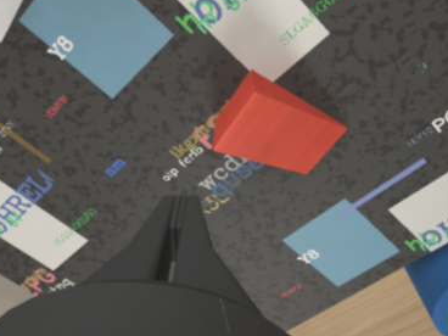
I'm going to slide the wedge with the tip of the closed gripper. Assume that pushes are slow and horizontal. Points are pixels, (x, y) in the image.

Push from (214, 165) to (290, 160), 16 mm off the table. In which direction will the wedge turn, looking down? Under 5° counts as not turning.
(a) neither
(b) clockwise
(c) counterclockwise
c
